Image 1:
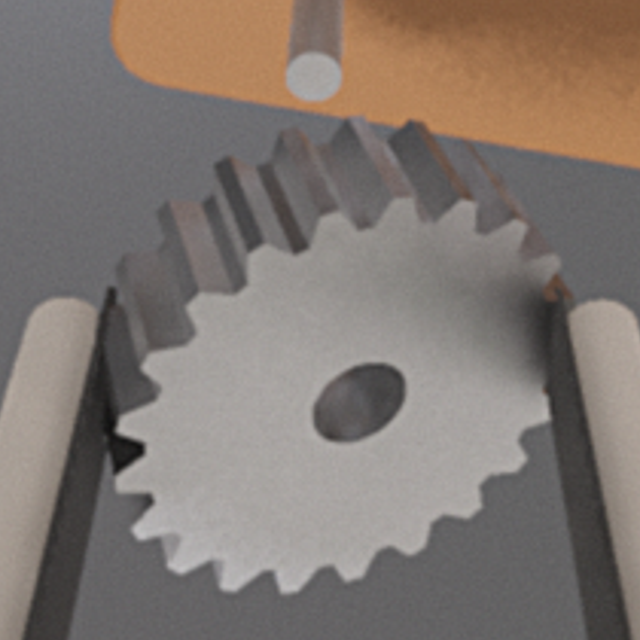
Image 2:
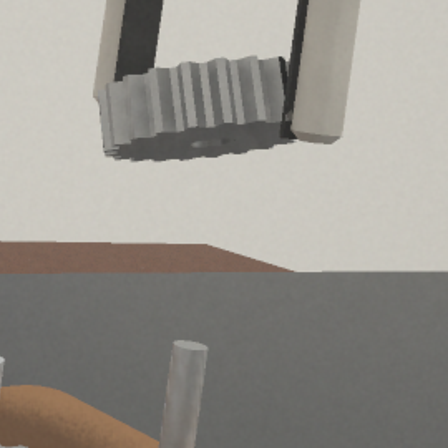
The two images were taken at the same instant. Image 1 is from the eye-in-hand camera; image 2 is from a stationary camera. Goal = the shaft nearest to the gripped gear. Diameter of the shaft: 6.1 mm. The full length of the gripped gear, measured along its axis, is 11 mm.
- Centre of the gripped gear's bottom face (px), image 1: (318, 308)
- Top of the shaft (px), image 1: (313, 77)
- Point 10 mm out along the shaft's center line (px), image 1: (310, 131)
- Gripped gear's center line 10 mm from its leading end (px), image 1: (357, 396)
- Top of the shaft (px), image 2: (190, 345)
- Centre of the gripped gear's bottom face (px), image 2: (212, 142)
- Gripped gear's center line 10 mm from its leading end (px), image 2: (205, 86)
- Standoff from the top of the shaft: 35 mm
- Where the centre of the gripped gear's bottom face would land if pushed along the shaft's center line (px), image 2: (184, 343)
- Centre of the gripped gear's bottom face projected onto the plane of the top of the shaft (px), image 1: (326, 77)

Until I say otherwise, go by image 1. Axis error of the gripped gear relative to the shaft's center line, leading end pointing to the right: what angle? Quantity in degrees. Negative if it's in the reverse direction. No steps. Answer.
-19

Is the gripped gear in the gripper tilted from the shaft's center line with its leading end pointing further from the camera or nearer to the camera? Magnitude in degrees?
1° nearer

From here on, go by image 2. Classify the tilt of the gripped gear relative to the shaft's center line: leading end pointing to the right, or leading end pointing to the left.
Right
